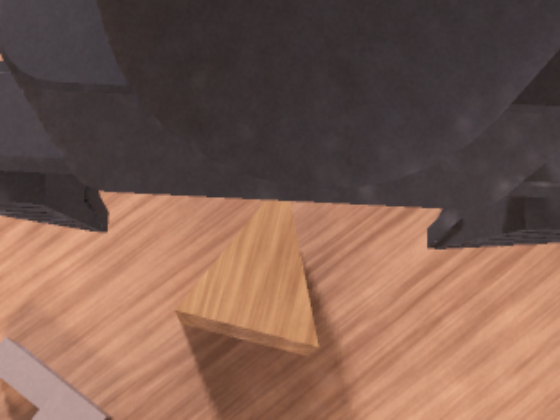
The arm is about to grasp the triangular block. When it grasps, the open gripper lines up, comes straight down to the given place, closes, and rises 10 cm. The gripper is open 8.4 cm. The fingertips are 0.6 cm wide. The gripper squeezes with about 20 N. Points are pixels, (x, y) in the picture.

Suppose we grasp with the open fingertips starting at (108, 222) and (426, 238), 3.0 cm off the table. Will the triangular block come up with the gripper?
No.
